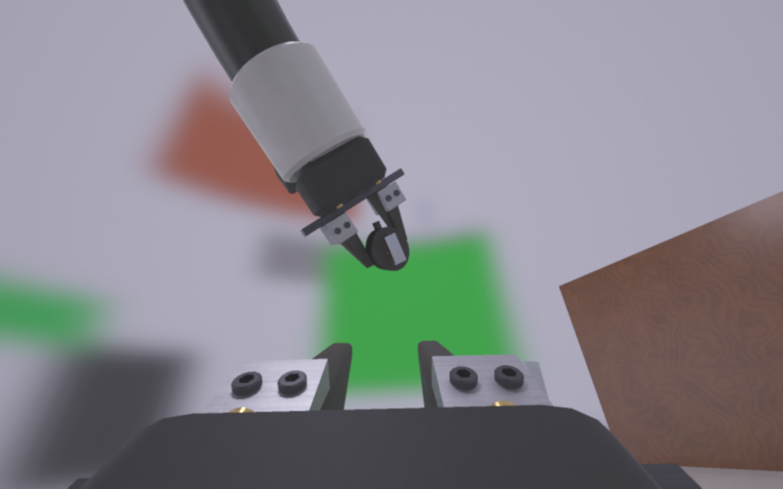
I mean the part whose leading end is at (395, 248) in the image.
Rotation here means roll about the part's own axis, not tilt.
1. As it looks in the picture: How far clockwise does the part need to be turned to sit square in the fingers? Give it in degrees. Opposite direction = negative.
-9
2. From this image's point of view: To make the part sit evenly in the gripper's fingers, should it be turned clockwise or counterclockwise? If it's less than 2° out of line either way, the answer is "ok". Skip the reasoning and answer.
counterclockwise
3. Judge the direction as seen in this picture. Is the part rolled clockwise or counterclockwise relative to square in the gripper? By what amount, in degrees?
9° clockwise
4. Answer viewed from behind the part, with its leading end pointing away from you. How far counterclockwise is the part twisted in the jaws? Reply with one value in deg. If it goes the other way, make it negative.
9
